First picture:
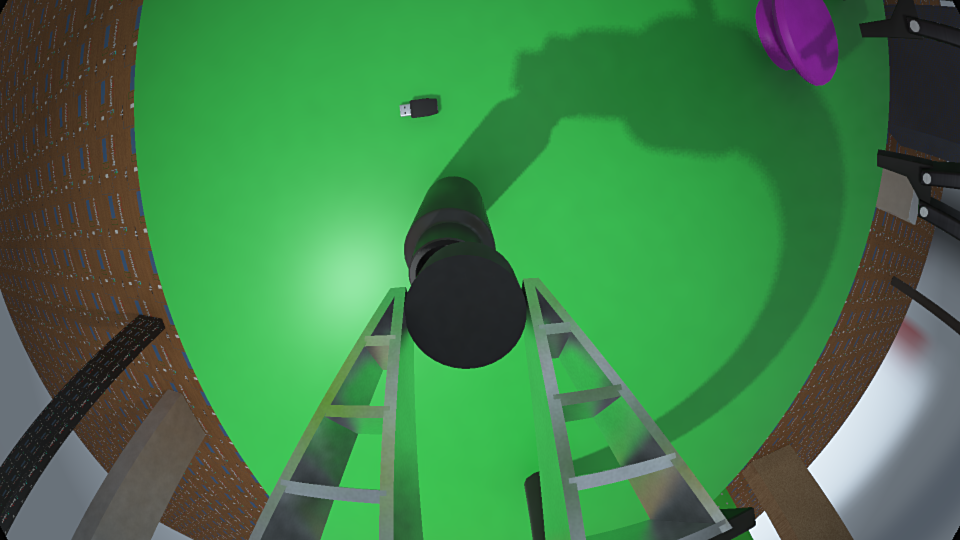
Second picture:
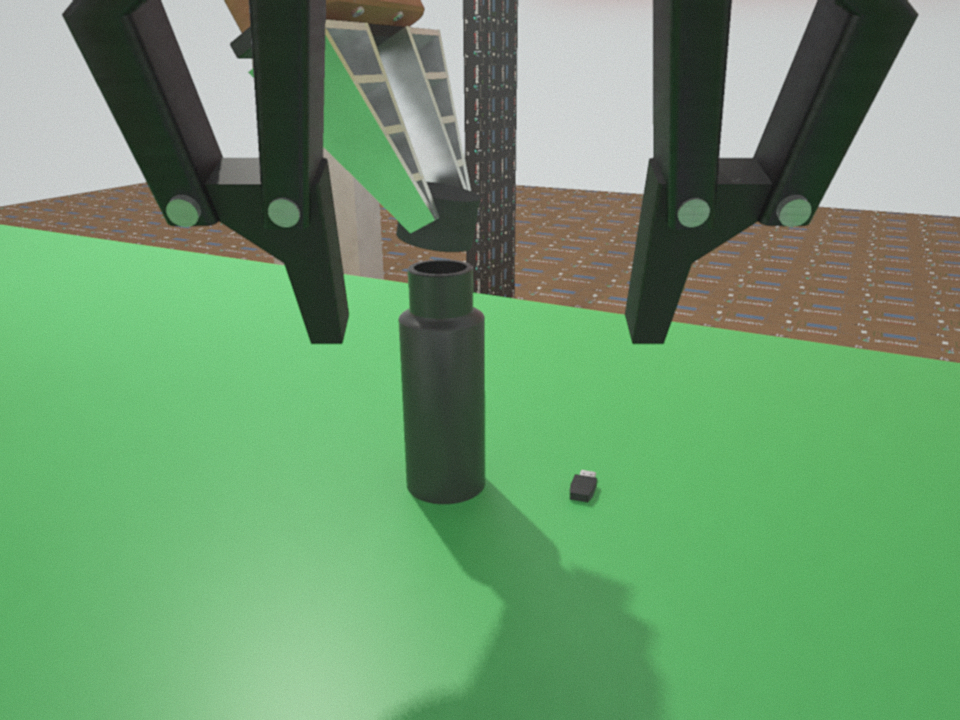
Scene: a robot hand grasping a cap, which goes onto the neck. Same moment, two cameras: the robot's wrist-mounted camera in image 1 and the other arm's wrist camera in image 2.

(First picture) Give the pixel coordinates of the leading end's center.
(467,291)
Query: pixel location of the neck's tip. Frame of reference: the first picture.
(448,276)
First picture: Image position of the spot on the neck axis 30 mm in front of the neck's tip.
(445,320)
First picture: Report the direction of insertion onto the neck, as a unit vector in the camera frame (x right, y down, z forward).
[-0.06, -0.41, 0.91]
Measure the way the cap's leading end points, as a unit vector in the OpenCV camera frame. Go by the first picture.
[-0.01, -0.24, 0.97]
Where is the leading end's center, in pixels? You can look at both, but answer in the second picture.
(434,240)
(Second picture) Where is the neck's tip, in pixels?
(440,267)
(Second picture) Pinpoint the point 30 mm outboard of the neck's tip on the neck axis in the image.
(438,199)
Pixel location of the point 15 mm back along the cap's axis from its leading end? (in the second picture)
(439,206)
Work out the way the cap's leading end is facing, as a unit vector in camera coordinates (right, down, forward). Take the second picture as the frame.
[-0.18, 0.90, 0.39]
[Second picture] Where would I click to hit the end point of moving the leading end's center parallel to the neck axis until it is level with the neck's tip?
(434,270)
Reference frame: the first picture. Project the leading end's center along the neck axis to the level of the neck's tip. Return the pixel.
(466,274)
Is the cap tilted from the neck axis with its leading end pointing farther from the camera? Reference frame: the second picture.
Yes
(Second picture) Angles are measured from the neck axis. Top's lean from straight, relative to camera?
2.3° toward the camera.
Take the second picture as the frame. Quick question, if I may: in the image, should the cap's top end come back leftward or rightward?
It should come back 10.5° leftward.
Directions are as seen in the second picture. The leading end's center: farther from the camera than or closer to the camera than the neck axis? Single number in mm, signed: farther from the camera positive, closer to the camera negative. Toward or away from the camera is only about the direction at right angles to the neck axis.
-6.4
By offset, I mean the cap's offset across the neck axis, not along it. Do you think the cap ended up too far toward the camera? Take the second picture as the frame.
Yes
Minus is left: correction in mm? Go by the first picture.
-6.8 mm
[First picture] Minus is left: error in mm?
6.8 mm
